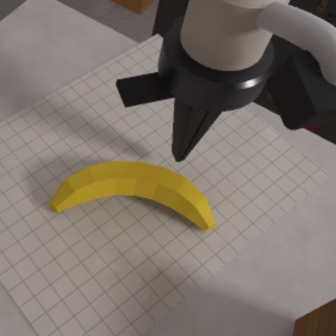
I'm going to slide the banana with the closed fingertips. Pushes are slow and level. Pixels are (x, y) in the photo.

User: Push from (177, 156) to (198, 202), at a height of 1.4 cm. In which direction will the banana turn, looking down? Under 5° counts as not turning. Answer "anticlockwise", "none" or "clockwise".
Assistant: clockwise
